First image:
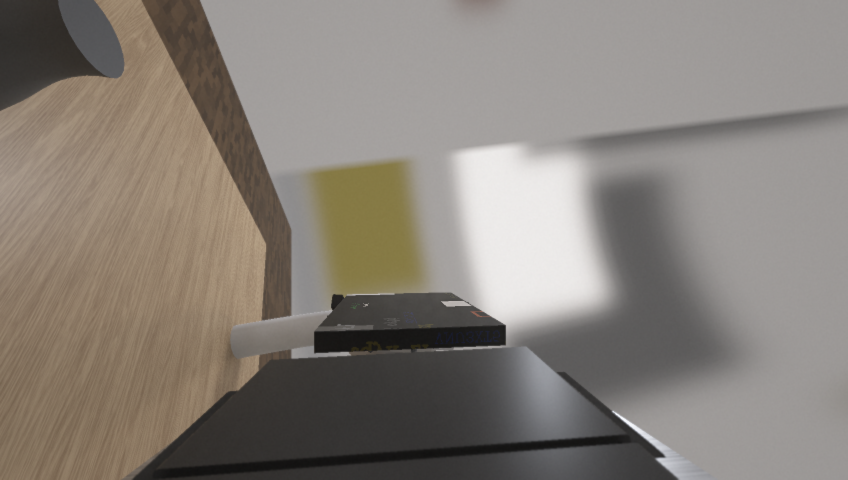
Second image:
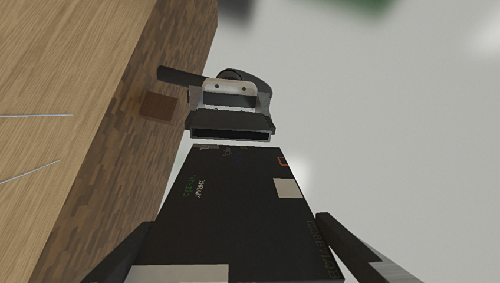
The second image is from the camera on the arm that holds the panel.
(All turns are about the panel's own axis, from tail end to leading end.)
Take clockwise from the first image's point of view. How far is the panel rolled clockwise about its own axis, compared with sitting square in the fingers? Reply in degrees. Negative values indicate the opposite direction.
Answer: -4
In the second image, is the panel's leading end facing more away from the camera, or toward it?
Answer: away
